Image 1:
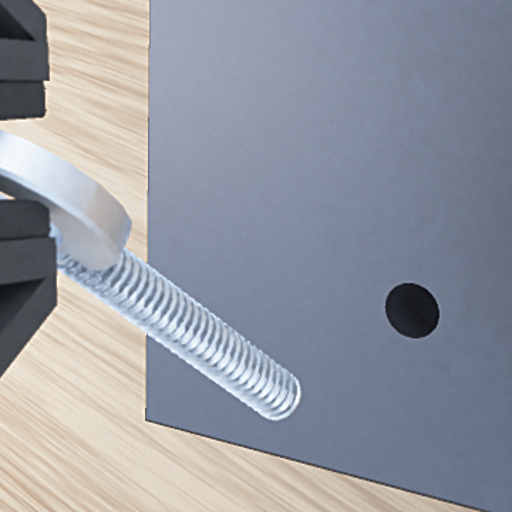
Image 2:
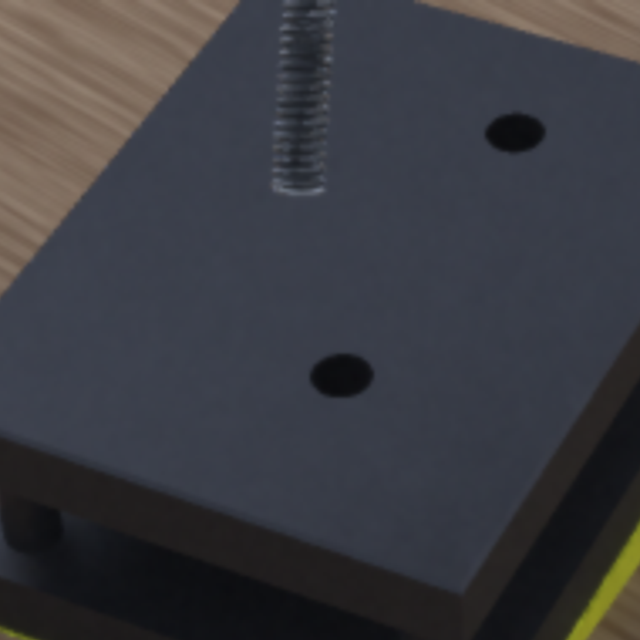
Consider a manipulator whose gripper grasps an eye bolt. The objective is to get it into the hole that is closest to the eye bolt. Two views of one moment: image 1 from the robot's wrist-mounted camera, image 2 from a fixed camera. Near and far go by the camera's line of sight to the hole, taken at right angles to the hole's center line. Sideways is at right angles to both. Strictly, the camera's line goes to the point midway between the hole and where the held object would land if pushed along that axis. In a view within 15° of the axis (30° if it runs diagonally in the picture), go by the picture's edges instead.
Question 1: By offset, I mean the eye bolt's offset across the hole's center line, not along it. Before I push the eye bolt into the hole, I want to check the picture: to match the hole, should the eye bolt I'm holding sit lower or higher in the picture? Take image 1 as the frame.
higher
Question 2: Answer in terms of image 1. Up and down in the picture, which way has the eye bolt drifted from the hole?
Down
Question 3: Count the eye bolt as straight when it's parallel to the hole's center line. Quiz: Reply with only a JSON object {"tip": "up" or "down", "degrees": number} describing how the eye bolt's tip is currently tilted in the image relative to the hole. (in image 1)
{"tip": "down", "degrees": 33}
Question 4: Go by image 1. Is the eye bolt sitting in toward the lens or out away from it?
out
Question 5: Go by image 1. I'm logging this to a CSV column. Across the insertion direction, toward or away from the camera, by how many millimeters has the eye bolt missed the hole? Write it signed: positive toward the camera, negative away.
-2.0
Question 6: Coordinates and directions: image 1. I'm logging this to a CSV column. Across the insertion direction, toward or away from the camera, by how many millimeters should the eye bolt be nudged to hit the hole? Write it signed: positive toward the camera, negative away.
2.0
